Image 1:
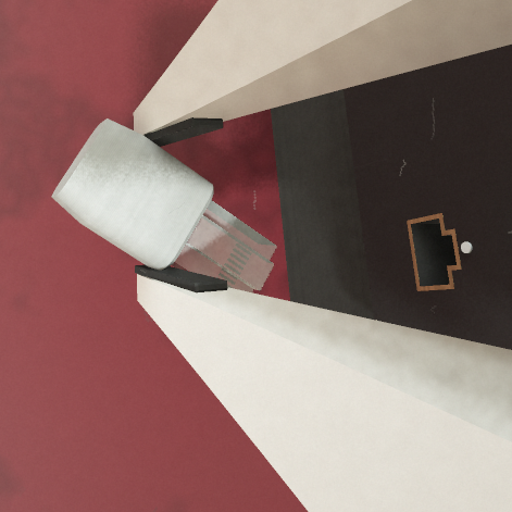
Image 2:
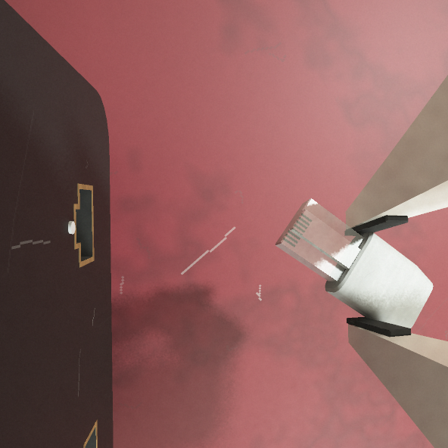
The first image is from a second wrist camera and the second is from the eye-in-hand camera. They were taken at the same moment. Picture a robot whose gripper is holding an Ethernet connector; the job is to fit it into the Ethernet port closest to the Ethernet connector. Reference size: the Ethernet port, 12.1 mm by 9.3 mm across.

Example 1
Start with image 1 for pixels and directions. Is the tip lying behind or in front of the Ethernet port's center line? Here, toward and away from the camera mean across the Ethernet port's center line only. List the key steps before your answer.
Image 1: tip at (252, 274), Ethernet port at (429, 253)
Image 2: tip at (292, 221), Ethernet port at (86, 224)
Let g be the gap along the axis, d the offset away from image 1's camera, and s the offset downward in image 1
s ≈ 2.7 mm
In image 1 it looks 27.7 mm out along the axis: 0.7 g + 0.71 d - 0.01 s = 27.7
In image 2 it looks 36.2 mm out along the axis: 0.97 g + 0.24 d = 36.2
Solving: g = 36.6 mm, d = 3.0 mm
So: Behind

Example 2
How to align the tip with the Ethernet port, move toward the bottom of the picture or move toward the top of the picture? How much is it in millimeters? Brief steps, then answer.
Tip at (252, 274), Ethernet port at (429, 253)
Gap along the axis ≈ 36.5 mm
Pushed straight in, it lands at (418, 267)
Its miss has a component of 14.3 px toward the bottom of the picture
Scale that way ≈ 5.29 px/mm
Offset = 14.3 / 5.29 = 2.7 mm
So: 2.7 mm up

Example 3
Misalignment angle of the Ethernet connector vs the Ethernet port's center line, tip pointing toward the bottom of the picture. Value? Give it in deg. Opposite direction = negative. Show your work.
Tip at (252, 274)
30 mm back along its center line: (107, 177)
If it were straight, that would be at (78, 282)
The difference has a component of 104.6 px toward the top of the picture
At about 6.48 px/mm, that's 104.6 / 6.48 = 16.1 mm
Its tail end leans asin(16.1 / 30) = 32° that way, so its tip points toward the bottom of the picture
So: 32

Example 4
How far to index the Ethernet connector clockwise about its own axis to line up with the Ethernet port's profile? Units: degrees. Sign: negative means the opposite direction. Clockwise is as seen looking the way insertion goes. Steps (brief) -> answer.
Across its tip, its midline runs from (236, 304) to (268, 245)
Matched to the Ethernet port, that would run from (239, 305) to (265, 245)
So it's rolled about 10° clockwise
So: -10
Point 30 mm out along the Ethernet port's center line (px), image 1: (294, 257)
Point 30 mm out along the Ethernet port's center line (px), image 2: (262, 232)
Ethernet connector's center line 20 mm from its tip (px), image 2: (363, 272)
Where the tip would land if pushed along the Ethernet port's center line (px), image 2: (91, 210)

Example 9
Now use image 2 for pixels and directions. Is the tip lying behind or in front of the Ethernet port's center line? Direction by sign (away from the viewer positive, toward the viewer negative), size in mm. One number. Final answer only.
3.2

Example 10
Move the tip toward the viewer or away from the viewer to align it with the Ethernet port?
Toward
